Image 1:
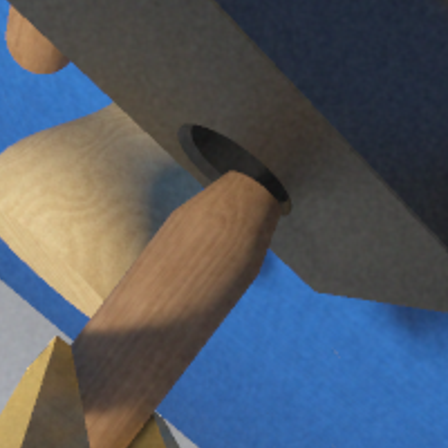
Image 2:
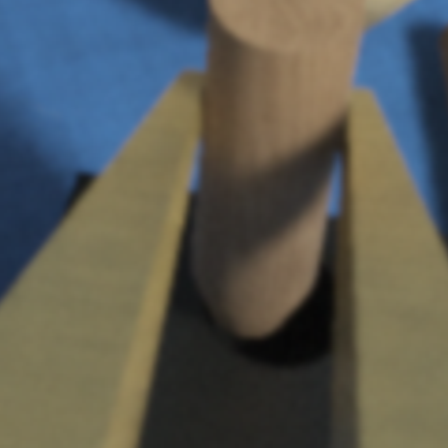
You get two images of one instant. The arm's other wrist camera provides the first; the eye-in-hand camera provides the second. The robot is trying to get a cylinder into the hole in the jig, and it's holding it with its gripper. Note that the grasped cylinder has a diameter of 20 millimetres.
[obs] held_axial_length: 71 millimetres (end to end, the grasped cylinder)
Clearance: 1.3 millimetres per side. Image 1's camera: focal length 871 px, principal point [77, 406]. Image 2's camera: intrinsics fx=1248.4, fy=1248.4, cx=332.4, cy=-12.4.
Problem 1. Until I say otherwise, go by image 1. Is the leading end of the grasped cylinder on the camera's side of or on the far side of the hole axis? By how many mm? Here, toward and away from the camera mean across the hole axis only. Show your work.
Image 1: tip at [253, 194], hole at [233, 171]
Image 2: tip at [248, 302], hole at [279, 298]
Let g be the gap along the axis, d the offset away from image 1's camera, and s the offset to the right in image 1
s ≈ 5.5 mm
In image 1 it looks 1.0 mm out along the axis: 0.95 g + 0.32 d - 0.01 s = 1.0
In image 2 it looks -1.3 mm out along the axis: 0.54 g + 0.8 d - 0.27 s = -1.3
Solving: g = 1.3 mm, d = -0.7 mm
So: camera's side, 0.7 mm
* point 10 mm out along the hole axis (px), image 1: [201, 214]
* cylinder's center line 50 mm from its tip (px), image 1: [91, 405]
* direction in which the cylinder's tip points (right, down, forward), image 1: [0.61, -0.79, 0.01]
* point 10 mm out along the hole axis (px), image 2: [284, 265]
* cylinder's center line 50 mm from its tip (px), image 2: [274, 105]
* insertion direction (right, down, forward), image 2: [-0.11, 0.72, 0.69]
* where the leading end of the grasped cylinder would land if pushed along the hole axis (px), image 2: [248, 306]
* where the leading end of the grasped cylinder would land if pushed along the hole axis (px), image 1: [257, 188]
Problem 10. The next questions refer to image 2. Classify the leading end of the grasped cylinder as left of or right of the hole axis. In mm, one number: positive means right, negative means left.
-5.1
